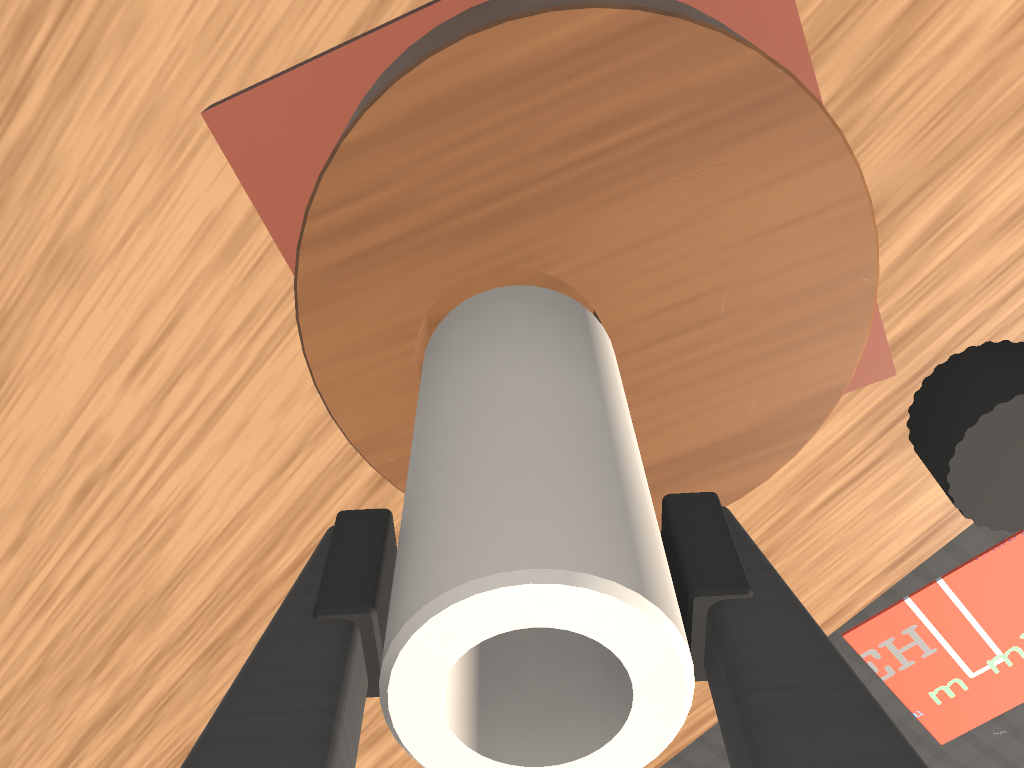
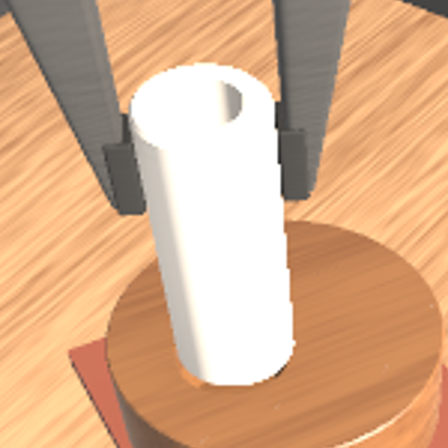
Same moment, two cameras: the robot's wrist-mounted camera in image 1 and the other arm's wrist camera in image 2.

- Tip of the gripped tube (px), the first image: (519, 375)
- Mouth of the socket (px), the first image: (511, 358)
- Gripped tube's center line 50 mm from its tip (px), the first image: (529, 553)
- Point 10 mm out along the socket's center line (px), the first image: (512, 384)
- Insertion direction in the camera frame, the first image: [-0.02, -0.47, 0.88]
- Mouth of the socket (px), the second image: (232, 351)
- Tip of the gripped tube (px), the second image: (235, 343)
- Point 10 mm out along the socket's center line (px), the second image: (228, 326)
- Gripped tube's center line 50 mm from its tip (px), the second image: (213, 196)
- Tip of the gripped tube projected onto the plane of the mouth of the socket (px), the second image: (237, 354)
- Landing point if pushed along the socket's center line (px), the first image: (518, 363)

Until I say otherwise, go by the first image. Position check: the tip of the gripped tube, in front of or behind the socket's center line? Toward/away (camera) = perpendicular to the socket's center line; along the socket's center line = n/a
Behind

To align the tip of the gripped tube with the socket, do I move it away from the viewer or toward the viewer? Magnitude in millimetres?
Toward, 1 mm

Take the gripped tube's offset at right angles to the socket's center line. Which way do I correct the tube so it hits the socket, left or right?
left

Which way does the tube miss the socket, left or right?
right

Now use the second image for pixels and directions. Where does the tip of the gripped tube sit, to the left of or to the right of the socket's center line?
Right

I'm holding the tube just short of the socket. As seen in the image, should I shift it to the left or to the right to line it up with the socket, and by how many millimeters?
To the left, 1 mm
